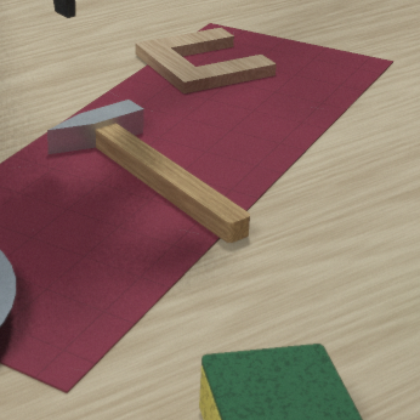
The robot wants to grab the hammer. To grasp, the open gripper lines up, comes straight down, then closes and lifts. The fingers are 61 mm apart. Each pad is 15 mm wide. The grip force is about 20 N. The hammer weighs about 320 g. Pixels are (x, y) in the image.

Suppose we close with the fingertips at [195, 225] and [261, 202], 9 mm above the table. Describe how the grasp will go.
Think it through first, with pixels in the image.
Way in: clear.
The fingers overlap it by 9 mm from their tips.
Width at the pads: 21 mm
Once gripped, the pads press on it head-on.
Weight: about 320 g
Center of mass: [108, 131], 155 mm horizontally from the middle of where it's gripped
That's more twist than the pads can resist.
Answer: It swings in the fingers, since they grip too far from its center of mass.
